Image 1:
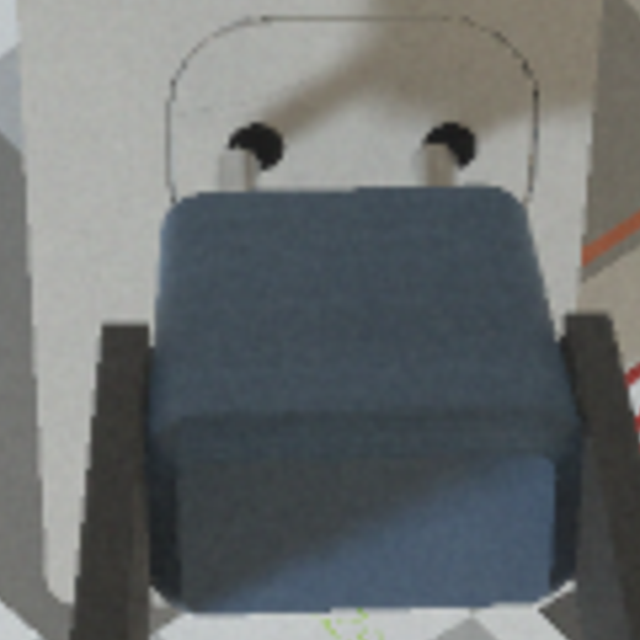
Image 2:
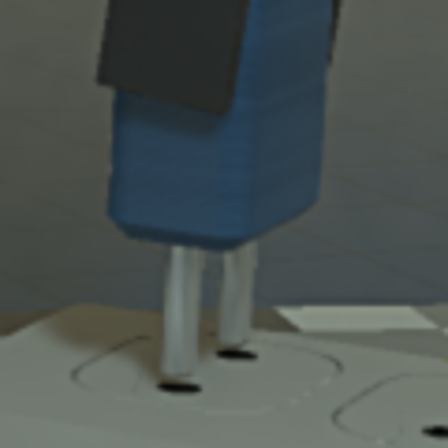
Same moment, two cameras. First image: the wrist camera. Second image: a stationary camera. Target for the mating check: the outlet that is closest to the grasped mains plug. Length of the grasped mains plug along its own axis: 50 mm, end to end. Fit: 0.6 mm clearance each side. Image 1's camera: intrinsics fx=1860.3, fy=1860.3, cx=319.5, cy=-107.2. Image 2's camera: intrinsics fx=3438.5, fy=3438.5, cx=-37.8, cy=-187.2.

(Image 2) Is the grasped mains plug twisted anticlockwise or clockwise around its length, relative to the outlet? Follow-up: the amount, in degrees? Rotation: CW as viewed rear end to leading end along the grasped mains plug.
Anticlockwise, 1°

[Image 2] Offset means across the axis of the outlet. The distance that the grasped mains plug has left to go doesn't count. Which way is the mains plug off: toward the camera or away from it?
Toward the camera, 2 mm.

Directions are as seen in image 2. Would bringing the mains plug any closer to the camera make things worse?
Yes

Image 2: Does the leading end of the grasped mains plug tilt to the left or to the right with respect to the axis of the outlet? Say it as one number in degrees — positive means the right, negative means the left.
-1
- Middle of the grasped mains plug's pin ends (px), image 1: (335, 162)
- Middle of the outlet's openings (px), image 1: (353, 147)
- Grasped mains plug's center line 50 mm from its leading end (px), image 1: (366, 532)
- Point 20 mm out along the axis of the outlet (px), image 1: (364, 266)
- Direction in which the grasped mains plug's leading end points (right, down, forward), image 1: [-0.04, -0.40, 0.91]
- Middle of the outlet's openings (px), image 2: (208, 371)
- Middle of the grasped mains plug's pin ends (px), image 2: (205, 357)
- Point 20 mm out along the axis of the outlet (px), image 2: (216, 214)
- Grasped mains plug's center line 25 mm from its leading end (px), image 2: (217, 161)
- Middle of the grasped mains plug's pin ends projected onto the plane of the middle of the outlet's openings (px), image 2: (205, 374)
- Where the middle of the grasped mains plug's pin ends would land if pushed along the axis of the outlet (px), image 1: (334, 150)

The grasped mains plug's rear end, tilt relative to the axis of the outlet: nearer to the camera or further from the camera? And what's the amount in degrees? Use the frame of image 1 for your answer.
Further, 1°
